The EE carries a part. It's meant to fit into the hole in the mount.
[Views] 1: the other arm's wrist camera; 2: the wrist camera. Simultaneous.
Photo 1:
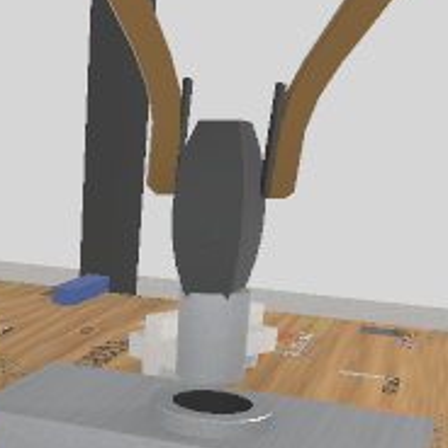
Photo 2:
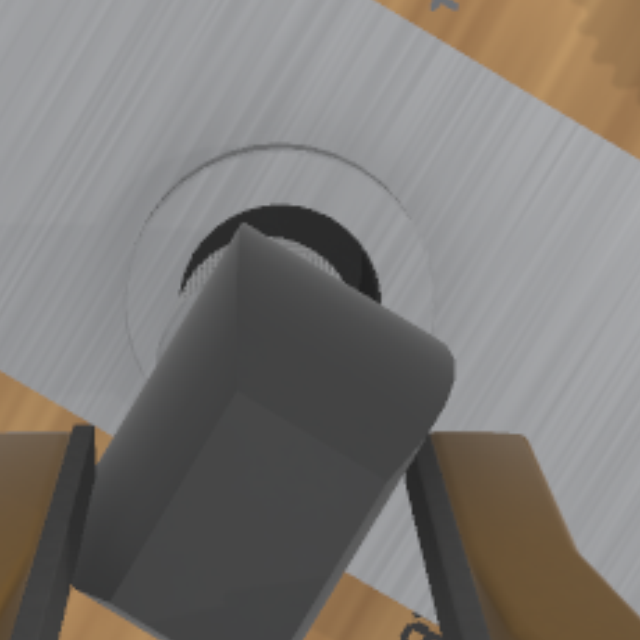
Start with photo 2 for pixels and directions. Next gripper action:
Tilt the part's tail end 4° toward the bottom of the picture, pivoting on its tip. Move the part 1.9 mm right. Then guide it straight in.
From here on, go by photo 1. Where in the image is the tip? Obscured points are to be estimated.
(209, 377)
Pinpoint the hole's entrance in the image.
(212, 401)
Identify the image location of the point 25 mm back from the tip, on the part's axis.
(215, 292)
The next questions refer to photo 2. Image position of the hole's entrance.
(280, 304)
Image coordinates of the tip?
(265, 325)
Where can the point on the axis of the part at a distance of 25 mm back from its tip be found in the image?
(261, 374)
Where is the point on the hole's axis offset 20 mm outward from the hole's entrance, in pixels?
(284, 349)
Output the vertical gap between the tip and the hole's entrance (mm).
7.9 mm
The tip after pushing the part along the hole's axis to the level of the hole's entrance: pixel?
(264, 308)
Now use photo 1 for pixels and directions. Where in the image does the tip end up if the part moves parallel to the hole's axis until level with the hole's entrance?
(207, 402)
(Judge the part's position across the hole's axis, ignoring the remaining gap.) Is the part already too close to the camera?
Yes
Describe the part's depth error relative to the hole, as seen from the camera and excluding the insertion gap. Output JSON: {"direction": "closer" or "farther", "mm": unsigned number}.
{"direction": "closer", "mm": 1.0}
